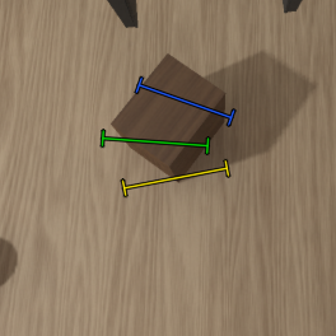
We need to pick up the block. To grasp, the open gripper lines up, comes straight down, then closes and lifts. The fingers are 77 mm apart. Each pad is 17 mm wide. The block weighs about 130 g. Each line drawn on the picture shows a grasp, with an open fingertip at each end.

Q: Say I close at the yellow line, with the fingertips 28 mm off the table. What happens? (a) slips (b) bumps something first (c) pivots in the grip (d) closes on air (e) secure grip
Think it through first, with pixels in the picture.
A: Open fingertips: (124, 188) and (226, 168)
Way in: clear.
The fingers overlap it by 41 mm from their tips.
They meet a corner or a slope.
That's too steep for friction to hold.
Answer: a
